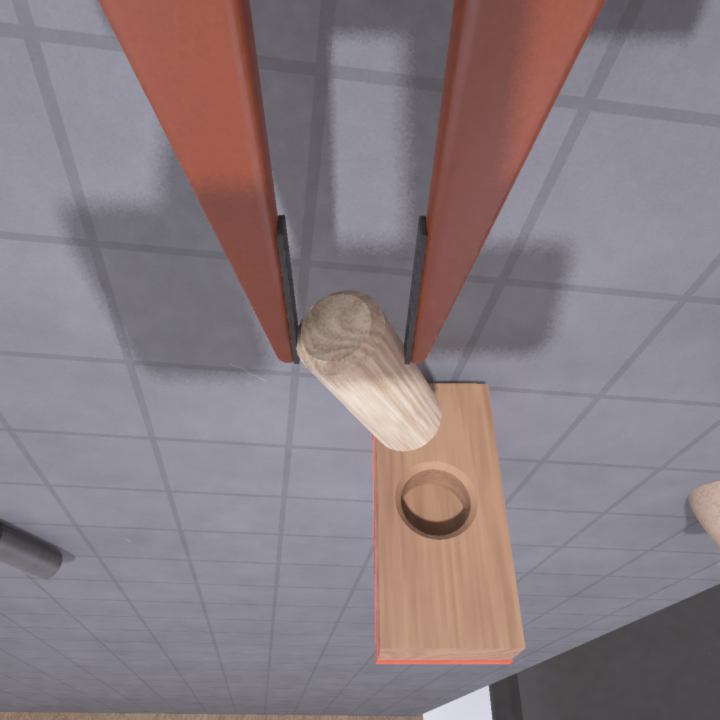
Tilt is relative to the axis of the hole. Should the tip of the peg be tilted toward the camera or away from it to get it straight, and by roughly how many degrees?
Toward the camera, 13°

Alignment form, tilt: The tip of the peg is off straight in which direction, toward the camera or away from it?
The tip is off straight by 13° away from the camera.

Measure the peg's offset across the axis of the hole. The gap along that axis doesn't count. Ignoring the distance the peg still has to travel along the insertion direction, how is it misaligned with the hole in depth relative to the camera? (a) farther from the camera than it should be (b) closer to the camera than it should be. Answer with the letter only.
a

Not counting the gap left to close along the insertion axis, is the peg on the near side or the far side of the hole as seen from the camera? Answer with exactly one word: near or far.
far

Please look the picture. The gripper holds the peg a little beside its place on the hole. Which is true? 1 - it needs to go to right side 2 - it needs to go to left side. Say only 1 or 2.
1

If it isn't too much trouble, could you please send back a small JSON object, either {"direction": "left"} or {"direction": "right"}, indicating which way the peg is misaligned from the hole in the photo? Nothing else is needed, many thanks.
{"direction": "left"}

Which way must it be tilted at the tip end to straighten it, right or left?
left
